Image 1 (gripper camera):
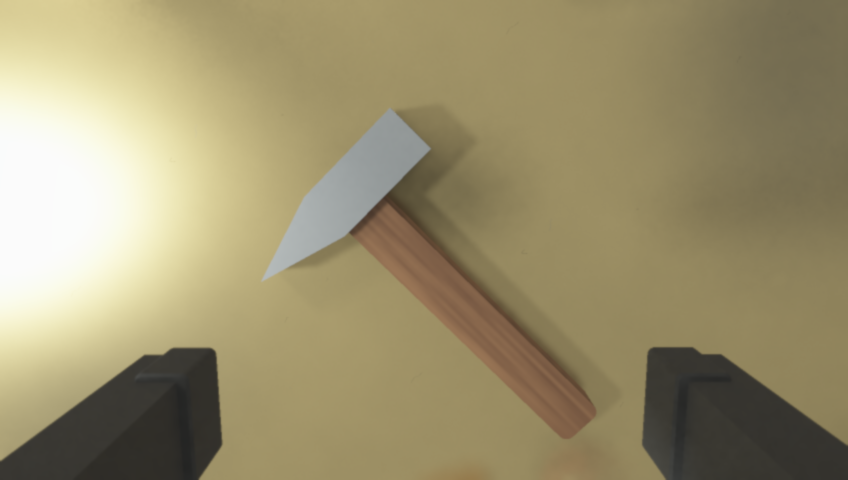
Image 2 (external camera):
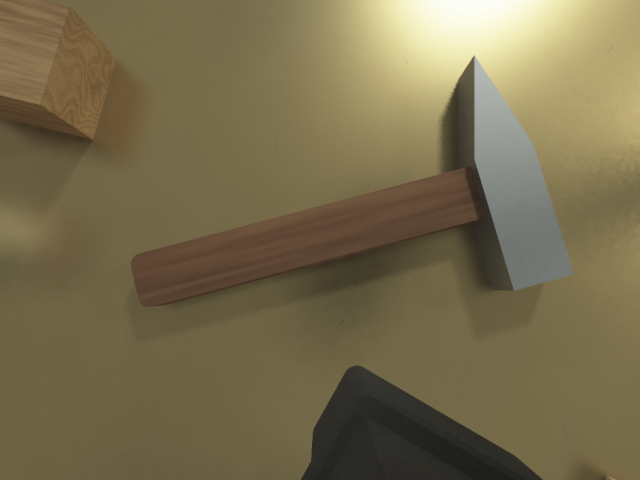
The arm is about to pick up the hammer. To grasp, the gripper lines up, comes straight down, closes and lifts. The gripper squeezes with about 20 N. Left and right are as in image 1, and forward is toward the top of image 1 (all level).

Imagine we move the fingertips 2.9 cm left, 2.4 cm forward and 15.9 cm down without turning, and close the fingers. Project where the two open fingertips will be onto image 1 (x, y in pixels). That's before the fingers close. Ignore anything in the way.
[277, 202] and [461, 201]

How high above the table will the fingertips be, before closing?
1.4 cm

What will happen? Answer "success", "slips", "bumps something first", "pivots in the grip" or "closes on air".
success
